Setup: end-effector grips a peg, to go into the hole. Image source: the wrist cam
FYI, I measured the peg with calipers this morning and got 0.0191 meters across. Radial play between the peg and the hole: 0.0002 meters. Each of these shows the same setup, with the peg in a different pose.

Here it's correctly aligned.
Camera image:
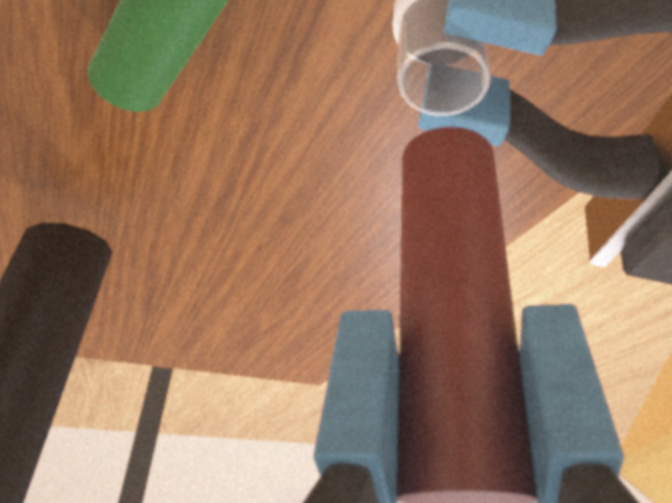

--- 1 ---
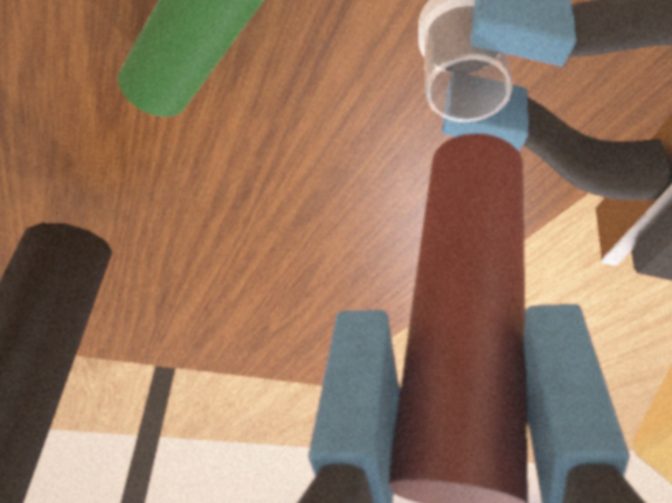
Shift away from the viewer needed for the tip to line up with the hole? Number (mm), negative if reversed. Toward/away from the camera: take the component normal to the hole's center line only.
4.7

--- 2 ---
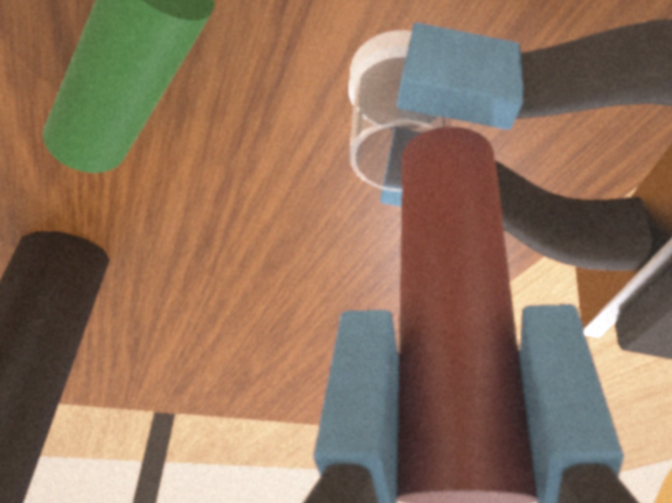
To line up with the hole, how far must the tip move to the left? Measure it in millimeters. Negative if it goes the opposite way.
9.7
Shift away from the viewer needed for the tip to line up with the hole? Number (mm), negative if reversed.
0.2

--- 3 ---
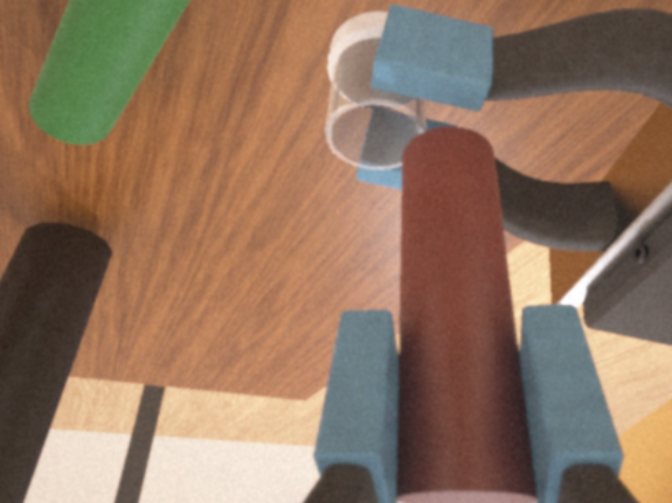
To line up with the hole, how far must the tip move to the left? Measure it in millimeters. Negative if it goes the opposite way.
15.4
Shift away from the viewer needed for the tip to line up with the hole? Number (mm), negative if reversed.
0.5

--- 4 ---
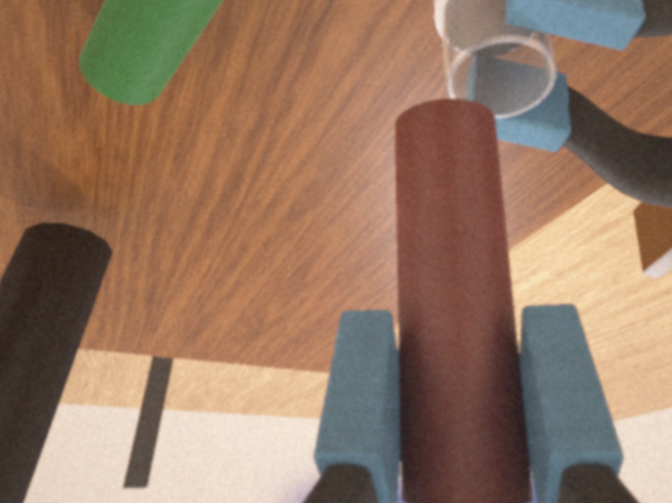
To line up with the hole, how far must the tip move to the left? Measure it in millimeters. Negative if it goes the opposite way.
-11.5

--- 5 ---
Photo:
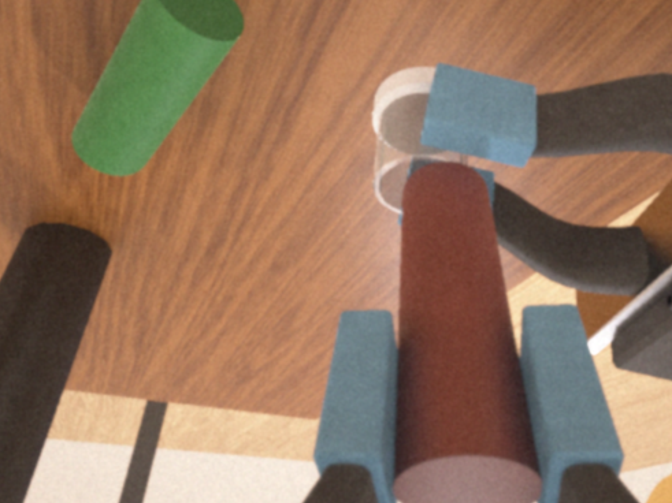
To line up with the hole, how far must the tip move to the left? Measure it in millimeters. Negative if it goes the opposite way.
5.3
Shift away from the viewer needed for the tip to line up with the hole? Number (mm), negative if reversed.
0.2

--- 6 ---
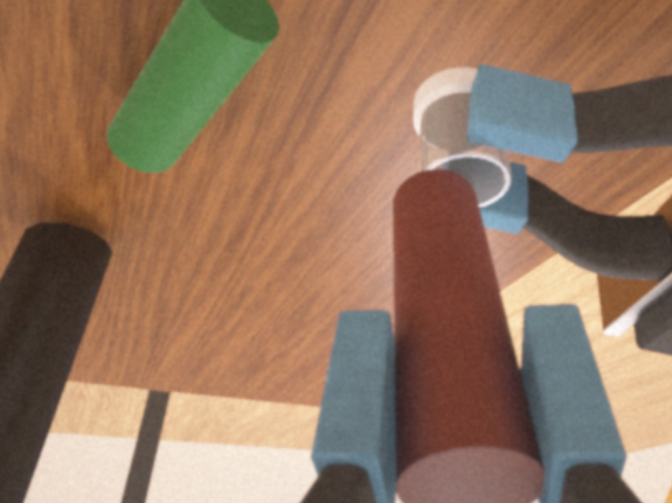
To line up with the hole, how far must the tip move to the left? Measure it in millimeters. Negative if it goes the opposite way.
-7.3
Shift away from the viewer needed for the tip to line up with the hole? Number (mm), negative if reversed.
4.4

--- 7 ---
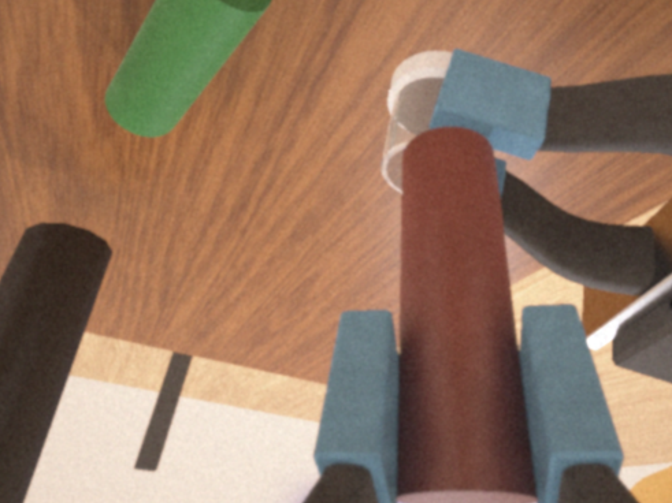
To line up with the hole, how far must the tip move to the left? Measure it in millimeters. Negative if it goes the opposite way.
3.9
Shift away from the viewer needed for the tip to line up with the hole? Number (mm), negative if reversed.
10.3
